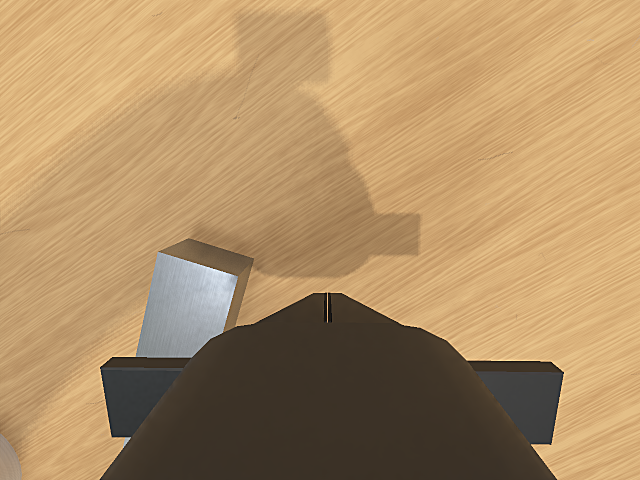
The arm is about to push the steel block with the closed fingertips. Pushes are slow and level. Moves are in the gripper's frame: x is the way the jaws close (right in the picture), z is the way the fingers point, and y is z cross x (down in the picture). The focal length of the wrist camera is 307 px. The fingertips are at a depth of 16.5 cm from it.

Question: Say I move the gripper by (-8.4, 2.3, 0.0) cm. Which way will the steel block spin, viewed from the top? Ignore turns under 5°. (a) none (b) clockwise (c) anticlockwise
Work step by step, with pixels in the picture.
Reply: The push goes from (327, 296) to (176, 333).
In the picture, it goes mostly left.
The center of mass is at (197, 309). Projected to the push's height, it's at (192, 314).
The push's line passes below the center of mass.
Pushing left, below the center of mass, turns it clockwise.
Answer: b
